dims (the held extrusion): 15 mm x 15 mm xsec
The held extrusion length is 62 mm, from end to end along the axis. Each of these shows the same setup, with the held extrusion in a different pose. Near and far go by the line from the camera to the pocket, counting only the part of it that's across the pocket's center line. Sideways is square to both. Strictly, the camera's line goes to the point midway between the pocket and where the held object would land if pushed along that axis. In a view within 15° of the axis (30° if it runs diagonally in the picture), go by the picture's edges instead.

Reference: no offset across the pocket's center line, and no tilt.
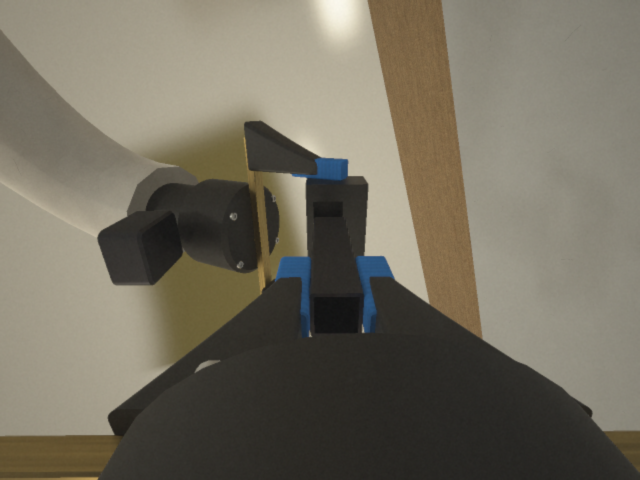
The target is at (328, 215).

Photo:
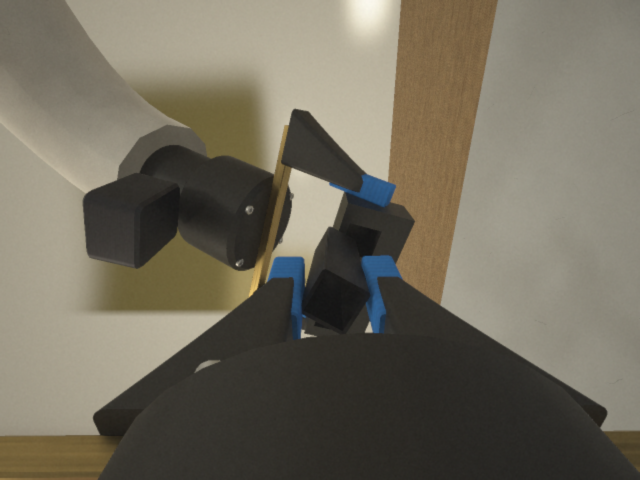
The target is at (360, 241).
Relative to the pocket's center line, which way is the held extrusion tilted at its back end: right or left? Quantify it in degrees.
0°
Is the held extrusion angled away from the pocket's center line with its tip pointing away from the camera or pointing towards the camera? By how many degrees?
Away, 13°
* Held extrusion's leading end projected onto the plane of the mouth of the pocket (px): (334, 244)

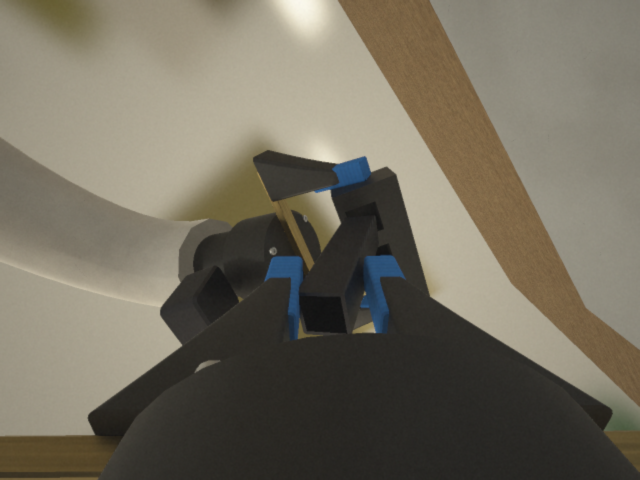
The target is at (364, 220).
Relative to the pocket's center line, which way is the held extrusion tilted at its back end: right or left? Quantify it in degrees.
Left, 17°
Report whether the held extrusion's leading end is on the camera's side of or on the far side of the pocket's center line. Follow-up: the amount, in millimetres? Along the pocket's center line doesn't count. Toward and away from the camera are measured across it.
Camera's side, 1.5 mm
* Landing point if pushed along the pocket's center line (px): (357, 220)

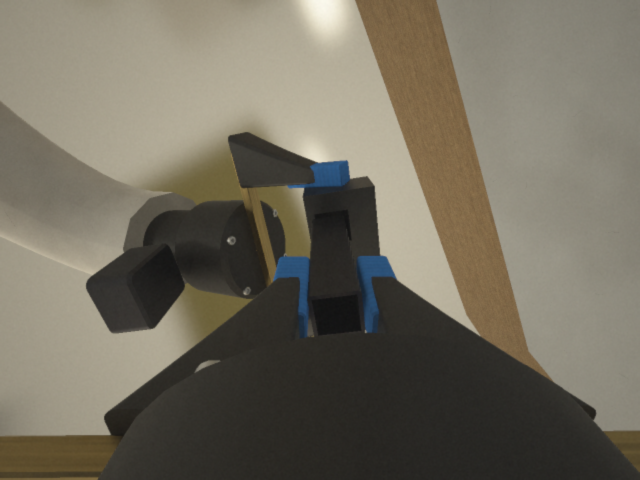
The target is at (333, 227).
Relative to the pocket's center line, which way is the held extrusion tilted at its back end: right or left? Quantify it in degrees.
0°
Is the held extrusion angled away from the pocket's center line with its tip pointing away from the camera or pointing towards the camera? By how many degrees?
0°
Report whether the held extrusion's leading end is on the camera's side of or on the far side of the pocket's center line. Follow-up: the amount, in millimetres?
Far side, 1.0 mm
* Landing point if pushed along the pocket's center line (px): (329, 230)

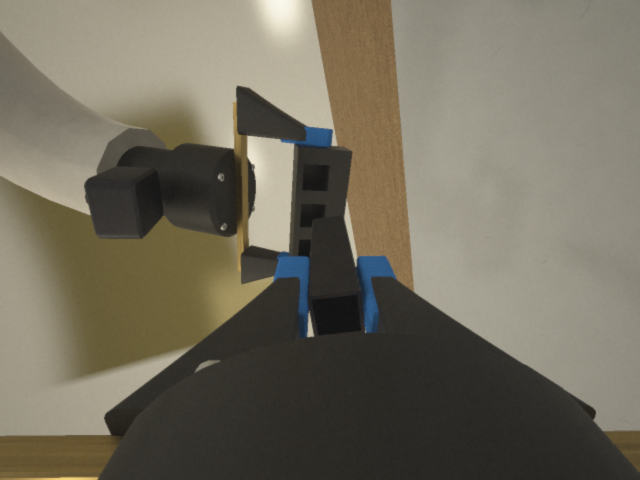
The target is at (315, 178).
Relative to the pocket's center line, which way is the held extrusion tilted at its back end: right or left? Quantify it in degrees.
Left, 11°
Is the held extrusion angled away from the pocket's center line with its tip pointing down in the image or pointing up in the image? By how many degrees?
Down, 1°
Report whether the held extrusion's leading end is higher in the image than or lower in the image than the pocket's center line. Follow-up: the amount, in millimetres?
Lower, 14.1 mm
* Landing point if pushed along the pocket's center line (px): (312, 200)

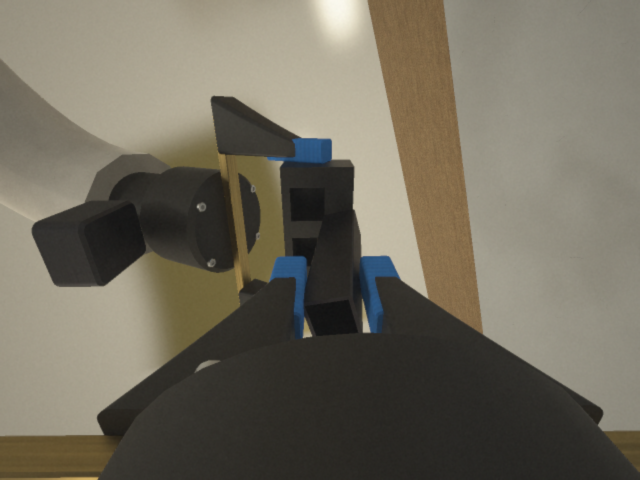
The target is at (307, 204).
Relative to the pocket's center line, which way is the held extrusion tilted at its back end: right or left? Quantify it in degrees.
Left, 7°
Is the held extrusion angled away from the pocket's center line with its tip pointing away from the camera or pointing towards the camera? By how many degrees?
Towards, 4°
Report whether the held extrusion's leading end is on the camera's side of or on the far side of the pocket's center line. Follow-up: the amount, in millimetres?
Far side, 10.5 mm
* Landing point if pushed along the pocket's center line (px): (341, 224)

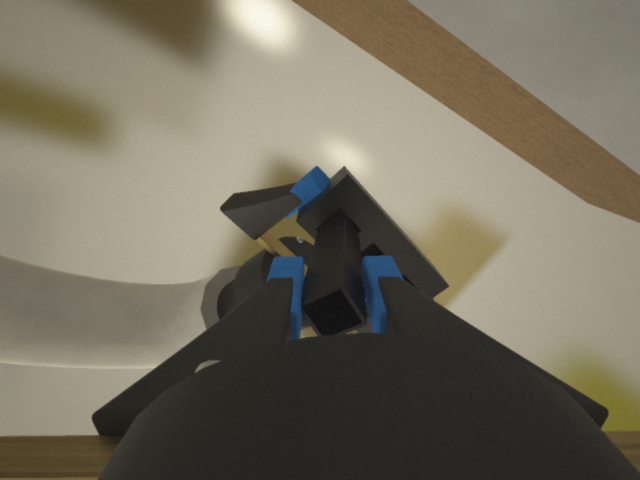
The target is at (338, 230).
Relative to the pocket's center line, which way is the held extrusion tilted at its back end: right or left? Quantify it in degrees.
Left, 5°
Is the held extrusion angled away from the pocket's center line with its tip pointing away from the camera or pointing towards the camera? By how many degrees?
Away, 1°
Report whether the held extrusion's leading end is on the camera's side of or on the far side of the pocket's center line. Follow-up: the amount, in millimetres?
0.0 mm
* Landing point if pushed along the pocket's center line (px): (338, 230)

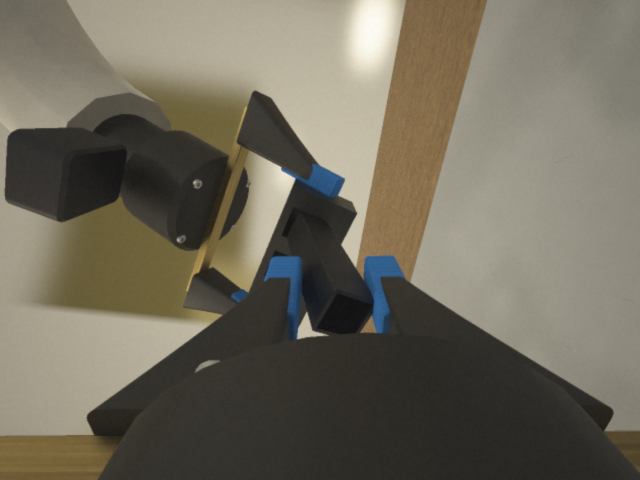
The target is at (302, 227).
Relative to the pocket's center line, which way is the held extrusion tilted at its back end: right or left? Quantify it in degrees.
Right, 12°
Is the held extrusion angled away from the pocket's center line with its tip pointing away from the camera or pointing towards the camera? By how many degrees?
Towards, 2°
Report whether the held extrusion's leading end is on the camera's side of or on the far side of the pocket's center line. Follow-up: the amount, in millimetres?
Camera's side, 0.9 mm
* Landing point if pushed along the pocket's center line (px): (307, 226)
